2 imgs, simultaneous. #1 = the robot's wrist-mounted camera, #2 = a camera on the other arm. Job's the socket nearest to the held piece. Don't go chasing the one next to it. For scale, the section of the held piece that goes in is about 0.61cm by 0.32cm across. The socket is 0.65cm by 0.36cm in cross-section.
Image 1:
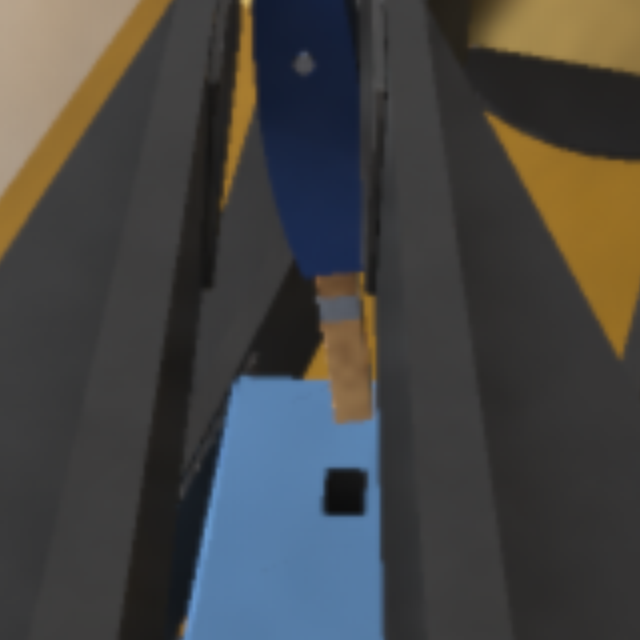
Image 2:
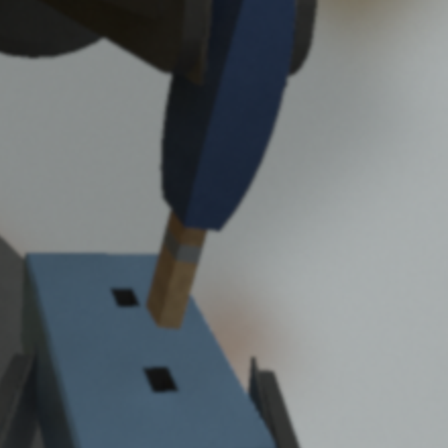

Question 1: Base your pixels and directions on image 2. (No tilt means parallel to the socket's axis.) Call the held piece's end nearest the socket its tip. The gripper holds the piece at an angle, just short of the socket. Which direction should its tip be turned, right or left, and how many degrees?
Right, 8 degrees
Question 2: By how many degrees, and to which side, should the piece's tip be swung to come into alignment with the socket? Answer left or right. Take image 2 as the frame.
8 degrees, right
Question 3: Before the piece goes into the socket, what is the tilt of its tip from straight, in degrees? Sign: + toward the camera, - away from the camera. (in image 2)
+2°
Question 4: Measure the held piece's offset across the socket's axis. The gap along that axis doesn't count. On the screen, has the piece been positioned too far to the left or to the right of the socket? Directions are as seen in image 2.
It has been positioned too far to the left.
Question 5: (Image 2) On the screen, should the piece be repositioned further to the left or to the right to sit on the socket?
It should be repositioned further to the right.
